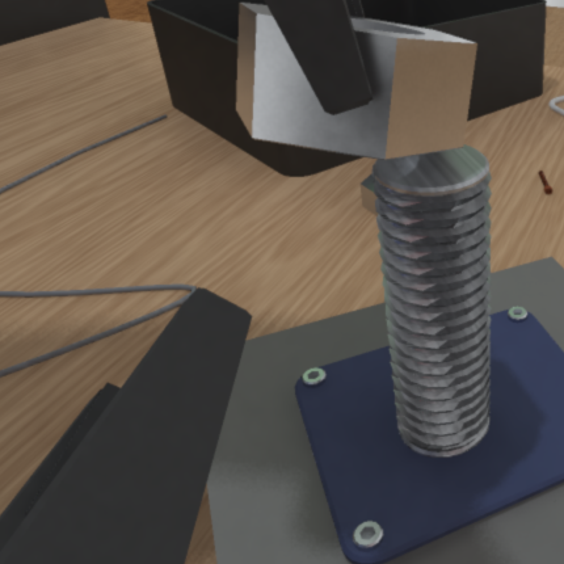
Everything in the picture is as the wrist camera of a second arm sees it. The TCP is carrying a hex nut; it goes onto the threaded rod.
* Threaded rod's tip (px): (431, 162)
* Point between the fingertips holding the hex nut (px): (358, 89)
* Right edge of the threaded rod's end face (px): (485, 158)
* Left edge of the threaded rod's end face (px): (376, 165)
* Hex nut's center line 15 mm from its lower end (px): (357, 52)
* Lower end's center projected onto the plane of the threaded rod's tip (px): (353, 158)
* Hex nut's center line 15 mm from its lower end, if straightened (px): (342, 54)
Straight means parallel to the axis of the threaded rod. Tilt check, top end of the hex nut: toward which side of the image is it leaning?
Right
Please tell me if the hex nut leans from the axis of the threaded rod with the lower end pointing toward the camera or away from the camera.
Toward
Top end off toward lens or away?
away
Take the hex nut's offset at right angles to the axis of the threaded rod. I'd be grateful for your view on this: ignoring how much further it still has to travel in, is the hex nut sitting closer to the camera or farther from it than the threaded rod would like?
farther
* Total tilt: 15 deg
